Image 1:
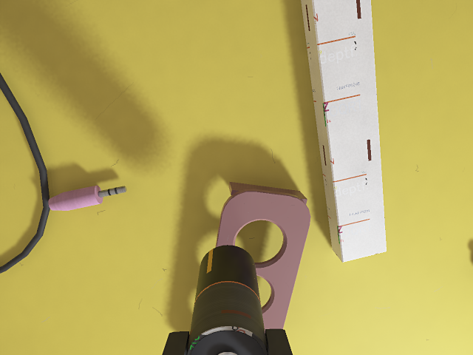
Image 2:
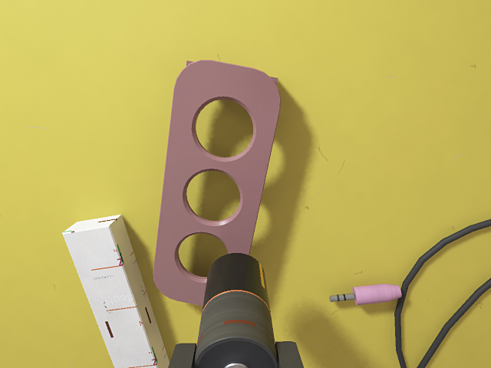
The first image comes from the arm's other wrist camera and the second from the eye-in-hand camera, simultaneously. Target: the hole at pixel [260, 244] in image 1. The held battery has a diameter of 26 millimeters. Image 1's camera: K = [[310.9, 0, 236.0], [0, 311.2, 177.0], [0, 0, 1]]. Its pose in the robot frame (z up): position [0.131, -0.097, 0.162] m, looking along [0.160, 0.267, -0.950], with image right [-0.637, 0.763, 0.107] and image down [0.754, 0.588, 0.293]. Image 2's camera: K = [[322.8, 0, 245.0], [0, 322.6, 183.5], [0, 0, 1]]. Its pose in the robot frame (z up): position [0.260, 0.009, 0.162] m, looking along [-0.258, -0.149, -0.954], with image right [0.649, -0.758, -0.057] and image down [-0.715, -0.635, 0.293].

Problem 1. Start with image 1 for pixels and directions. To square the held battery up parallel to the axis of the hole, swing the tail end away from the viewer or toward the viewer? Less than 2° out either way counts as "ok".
ok
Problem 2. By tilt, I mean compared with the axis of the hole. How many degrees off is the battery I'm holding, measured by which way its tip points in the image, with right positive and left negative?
5°
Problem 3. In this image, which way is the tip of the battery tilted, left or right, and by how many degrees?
Right, 5 degrees
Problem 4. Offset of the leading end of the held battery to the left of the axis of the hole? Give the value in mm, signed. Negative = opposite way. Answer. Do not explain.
+18.7
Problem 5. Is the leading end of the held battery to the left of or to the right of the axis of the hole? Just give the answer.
Left
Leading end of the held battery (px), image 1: (227, 269)
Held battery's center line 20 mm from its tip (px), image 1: (227, 297)
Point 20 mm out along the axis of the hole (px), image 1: (267, 265)
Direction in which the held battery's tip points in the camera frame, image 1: [-0.03, -0.29, 0.96]
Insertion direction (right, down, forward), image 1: [-0.11, -0.29, 0.95]
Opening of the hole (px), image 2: (202, 258)
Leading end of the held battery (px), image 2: (236, 278)
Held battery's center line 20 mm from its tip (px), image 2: (236, 307)
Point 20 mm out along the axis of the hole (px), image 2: (194, 280)
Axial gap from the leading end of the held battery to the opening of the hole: 18.8 mm
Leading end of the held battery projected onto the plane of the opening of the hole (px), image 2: (239, 256)
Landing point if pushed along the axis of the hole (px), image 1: (224, 248)
